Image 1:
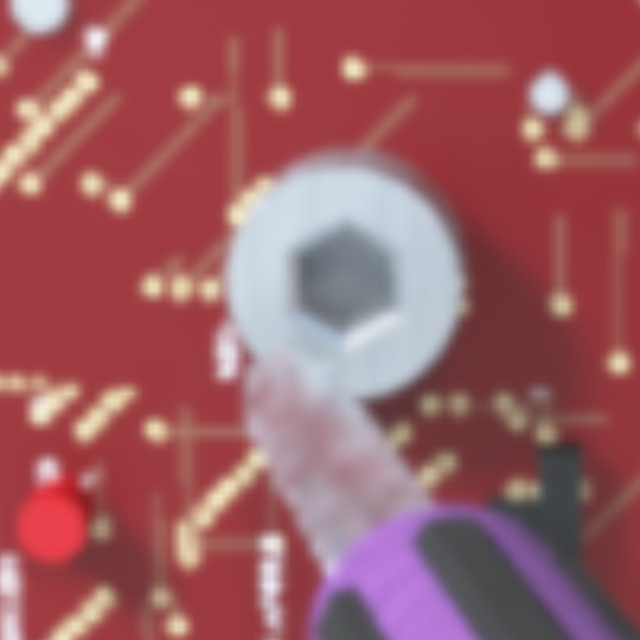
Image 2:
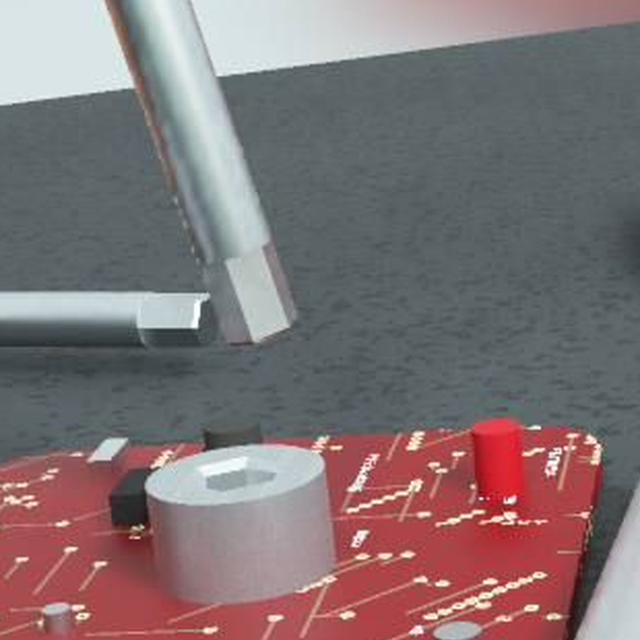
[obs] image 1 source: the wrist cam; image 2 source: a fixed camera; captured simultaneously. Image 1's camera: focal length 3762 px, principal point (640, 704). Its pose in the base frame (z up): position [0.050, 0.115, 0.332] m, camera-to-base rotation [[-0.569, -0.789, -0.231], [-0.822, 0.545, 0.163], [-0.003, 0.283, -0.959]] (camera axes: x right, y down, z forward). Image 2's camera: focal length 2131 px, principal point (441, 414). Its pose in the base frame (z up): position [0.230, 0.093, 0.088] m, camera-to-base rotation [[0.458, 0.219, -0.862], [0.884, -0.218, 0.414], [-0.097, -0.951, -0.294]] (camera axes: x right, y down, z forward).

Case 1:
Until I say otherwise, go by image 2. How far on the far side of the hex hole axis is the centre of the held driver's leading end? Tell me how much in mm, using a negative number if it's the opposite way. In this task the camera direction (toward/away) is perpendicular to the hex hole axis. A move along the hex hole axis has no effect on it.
5.6
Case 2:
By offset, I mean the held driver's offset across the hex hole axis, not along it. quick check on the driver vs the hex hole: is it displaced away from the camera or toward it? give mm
away from the camera, 5.6 mm
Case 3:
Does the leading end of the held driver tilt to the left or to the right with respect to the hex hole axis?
Right
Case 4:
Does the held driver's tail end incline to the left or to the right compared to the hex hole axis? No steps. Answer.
Left
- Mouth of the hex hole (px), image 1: (343, 284)
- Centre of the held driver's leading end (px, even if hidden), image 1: (288, 395)
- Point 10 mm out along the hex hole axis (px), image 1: (333, 305)
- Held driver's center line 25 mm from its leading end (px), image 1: (323, 450)
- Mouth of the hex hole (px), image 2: (235, 473)
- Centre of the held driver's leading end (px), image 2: (263, 333)
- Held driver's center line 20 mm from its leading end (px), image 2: (204, 163)
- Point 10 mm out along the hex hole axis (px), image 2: (223, 387)
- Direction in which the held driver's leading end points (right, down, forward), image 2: [0.30, 0.91, 0.29]
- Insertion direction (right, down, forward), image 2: [0.10, 0.95, 0.29]
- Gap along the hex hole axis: 14.0 mm
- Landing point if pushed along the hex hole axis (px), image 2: (278, 452)
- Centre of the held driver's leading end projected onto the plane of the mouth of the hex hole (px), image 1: (303, 361)
